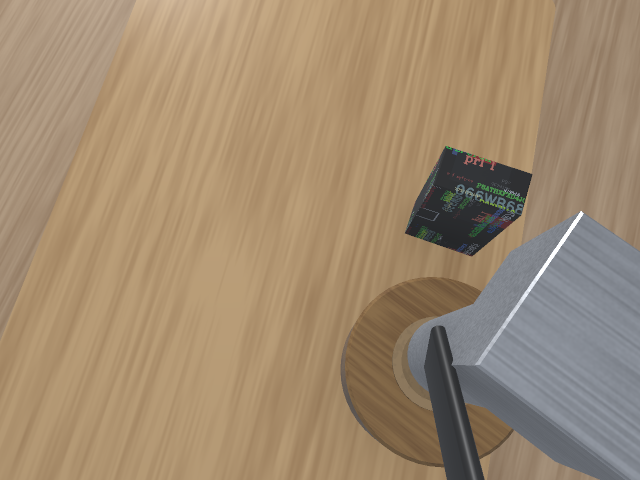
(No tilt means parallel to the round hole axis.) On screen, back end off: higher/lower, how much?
Lower, 3°
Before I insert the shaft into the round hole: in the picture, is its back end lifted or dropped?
Dropped
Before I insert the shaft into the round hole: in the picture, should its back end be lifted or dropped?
Lifted
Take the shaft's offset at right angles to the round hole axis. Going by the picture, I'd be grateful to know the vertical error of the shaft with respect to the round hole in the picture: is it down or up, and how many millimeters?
Up, 1.8 mm
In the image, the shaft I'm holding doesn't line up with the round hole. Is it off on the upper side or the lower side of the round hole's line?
upper
